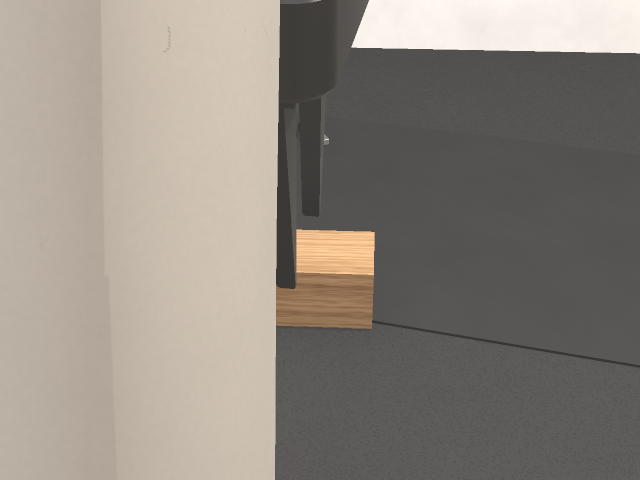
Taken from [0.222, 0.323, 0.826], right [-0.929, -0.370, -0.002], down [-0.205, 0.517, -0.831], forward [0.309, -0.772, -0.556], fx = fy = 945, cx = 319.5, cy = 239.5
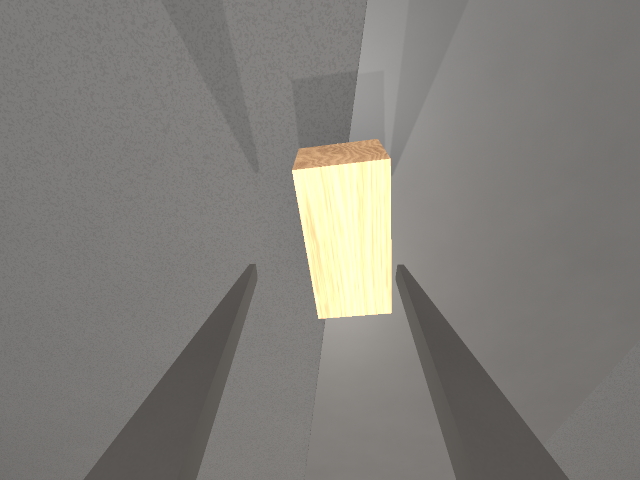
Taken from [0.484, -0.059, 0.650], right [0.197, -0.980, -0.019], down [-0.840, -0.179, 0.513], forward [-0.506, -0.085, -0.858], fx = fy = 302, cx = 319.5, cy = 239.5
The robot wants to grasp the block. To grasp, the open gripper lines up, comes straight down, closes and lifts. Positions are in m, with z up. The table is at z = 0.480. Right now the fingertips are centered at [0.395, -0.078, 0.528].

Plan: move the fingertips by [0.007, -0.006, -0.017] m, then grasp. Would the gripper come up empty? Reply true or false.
false

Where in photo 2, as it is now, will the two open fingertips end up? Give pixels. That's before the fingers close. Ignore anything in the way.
[275, 243] and [405, 243]

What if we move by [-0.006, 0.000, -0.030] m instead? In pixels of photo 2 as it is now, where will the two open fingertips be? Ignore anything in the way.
[265, 248] and [382, 248]

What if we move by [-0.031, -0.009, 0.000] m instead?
[268, 317] and [394, 318]

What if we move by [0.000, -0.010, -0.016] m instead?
[281, 256] and [408, 256]
